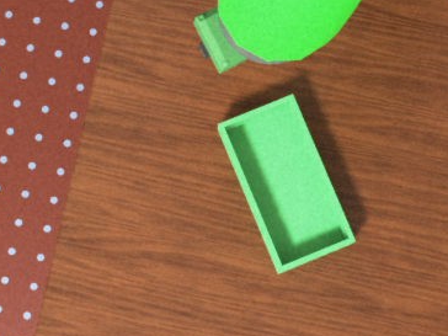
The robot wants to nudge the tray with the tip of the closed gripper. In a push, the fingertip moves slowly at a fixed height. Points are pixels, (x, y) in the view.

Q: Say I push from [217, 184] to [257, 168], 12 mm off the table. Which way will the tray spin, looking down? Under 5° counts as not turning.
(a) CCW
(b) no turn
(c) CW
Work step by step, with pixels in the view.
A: In the view, it goes mostly right.
The center of mass is at [285, 185].
The push's line passes above the center of mass.
Pushing right, above the center of mass, turns it clockwise.
Answer: c
